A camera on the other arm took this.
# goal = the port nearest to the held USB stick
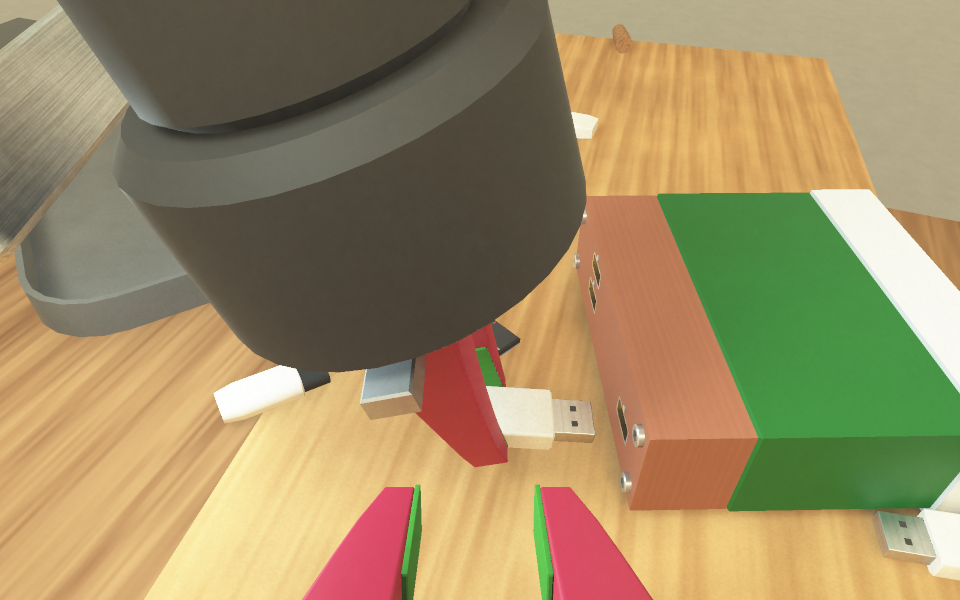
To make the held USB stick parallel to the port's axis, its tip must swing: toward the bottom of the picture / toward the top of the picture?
Up

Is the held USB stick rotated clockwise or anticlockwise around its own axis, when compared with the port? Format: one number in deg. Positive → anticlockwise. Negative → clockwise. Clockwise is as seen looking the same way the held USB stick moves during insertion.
-2.5

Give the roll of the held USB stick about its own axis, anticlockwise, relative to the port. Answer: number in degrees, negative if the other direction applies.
-2.5

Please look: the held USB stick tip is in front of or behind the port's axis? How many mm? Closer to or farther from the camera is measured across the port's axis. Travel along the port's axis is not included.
1.0 mm behind
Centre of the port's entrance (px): (622, 420)
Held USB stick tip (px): (591, 421)
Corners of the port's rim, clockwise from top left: (619, 398), (627, 432), (625, 443), (617, 409)
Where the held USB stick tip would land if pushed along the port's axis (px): (621, 421)
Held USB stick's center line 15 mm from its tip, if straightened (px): (540, 422)
